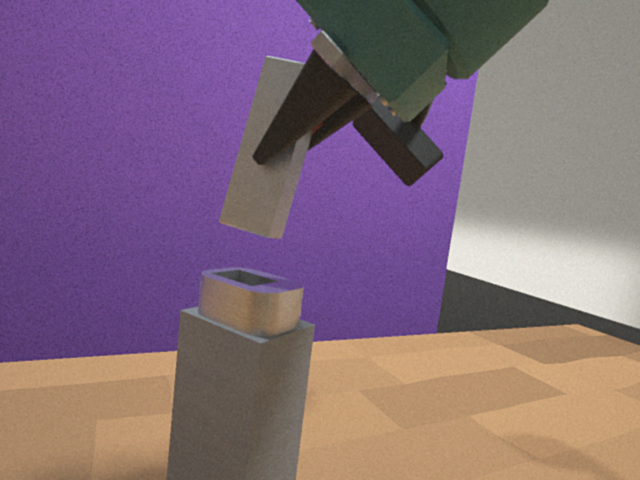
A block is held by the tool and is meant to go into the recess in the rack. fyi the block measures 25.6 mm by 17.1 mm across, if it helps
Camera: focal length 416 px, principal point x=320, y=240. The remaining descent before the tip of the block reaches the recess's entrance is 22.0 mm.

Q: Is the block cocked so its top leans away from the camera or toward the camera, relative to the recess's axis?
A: Away
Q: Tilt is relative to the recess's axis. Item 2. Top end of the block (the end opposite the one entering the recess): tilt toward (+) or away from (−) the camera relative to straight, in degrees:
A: -3°
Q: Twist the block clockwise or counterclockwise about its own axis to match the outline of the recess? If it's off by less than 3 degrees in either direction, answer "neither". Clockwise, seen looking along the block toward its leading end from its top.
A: Clockwise
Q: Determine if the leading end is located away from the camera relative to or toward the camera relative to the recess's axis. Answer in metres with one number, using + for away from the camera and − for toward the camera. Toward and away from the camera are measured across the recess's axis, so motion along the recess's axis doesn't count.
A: 0.0013
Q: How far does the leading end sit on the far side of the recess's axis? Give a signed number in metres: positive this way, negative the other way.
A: 0.0013
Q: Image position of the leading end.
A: x=250, y=231
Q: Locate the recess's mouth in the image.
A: x=245, y=277
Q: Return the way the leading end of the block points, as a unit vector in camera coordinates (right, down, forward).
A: [-0.28, 0.96, 0.04]
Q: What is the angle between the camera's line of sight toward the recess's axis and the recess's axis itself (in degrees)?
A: 77 degrees
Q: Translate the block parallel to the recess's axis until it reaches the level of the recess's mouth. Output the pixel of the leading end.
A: x=246, y=276
